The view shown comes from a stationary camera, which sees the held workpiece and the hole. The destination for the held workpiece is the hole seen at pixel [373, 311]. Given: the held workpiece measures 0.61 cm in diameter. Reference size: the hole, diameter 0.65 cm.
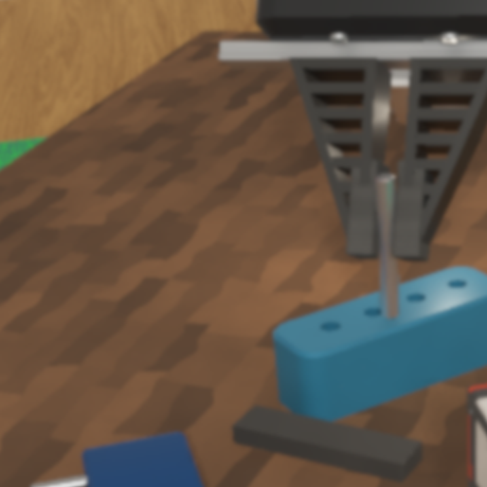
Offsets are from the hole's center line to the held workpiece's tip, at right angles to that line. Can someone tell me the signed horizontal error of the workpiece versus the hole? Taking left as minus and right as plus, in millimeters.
+5 mm

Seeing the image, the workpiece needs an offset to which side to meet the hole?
The left

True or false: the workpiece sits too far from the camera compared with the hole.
False

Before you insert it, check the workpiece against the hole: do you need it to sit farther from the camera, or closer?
Farther
